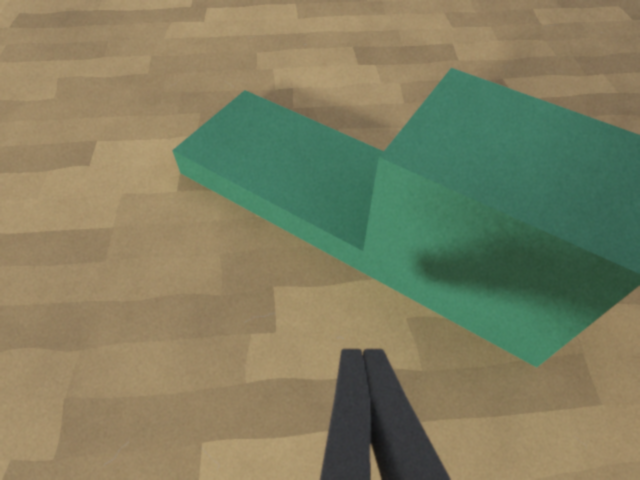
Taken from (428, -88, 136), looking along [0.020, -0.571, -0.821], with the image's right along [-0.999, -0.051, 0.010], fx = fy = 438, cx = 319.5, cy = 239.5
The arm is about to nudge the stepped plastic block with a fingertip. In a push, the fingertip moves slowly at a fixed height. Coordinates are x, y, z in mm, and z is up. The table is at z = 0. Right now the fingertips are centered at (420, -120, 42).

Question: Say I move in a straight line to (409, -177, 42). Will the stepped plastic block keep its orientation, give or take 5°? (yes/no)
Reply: no

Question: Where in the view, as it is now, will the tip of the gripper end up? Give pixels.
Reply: (398, 176)

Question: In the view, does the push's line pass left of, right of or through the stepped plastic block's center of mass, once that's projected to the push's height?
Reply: Left of it

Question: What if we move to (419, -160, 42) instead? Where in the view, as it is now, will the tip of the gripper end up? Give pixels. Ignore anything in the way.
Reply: (361, 220)

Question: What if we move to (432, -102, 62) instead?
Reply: (296, 434)

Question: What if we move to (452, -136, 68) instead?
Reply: (205, 228)

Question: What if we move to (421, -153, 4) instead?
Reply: (345, 306)

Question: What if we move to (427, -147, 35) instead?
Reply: (331, 273)
